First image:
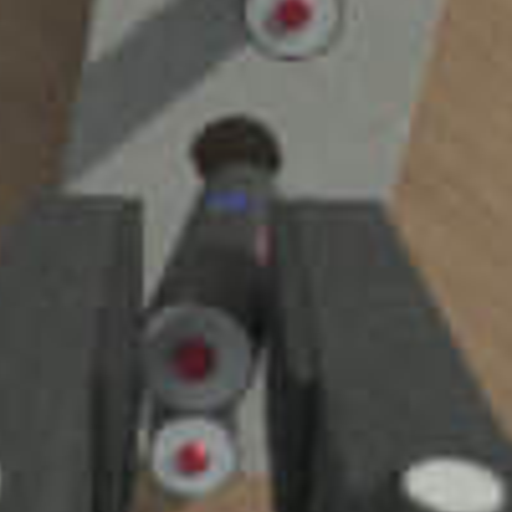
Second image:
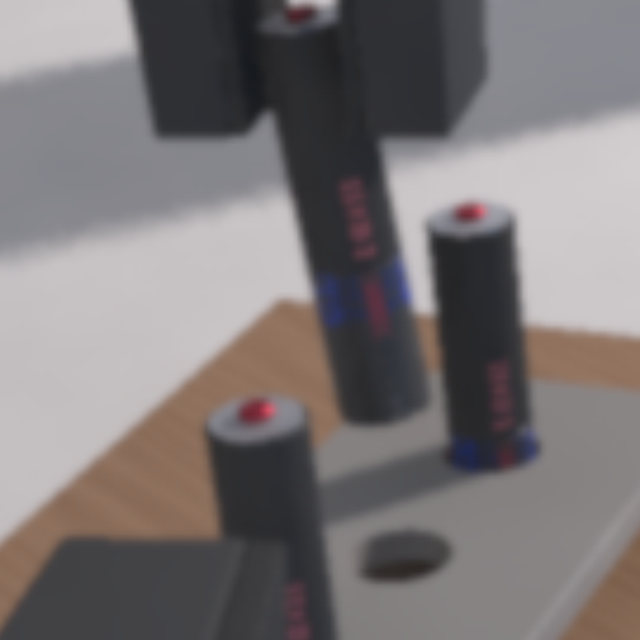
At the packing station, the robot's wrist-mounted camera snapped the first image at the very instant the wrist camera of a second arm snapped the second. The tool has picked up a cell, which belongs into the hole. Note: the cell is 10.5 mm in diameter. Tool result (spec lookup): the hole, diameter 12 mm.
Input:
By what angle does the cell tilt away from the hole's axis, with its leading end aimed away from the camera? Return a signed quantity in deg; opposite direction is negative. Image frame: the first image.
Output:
3
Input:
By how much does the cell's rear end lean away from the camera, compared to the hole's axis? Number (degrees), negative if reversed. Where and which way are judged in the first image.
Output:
-3
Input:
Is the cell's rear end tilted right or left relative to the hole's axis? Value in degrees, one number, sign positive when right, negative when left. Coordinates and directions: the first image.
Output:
-6
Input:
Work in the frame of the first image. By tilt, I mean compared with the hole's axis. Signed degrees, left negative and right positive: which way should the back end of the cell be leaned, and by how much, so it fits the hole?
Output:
+6°
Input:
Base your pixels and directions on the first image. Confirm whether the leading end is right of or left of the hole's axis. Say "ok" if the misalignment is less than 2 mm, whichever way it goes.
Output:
ok
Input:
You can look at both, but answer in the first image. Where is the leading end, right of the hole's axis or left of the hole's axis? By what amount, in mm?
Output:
0 mm
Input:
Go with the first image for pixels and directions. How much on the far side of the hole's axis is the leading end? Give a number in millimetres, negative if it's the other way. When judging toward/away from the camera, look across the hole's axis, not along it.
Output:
0
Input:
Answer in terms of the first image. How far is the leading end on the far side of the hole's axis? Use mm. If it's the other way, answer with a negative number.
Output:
0
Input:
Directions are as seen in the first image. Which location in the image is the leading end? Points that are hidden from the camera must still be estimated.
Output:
(241, 205)
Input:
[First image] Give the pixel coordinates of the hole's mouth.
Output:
(235, 159)
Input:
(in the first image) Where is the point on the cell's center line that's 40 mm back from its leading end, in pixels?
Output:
(200, 339)
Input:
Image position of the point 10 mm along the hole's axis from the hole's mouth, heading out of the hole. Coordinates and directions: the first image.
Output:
(236, 184)
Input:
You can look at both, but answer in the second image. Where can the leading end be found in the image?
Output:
(386, 409)
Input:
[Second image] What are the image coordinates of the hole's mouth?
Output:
(400, 556)
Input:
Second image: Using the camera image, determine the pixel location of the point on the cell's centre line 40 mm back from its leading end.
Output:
(311, 56)
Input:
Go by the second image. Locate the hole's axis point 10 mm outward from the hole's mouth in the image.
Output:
(390, 477)
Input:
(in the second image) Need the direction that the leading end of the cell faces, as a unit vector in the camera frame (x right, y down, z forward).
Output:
[0.18, 0.92, 0.36]
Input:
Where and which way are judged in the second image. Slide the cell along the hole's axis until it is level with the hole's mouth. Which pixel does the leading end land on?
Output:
(403, 555)
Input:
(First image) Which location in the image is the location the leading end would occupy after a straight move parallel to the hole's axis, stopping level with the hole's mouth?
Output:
(238, 158)
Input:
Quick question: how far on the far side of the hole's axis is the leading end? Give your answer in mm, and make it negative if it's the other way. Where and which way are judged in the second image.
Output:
0
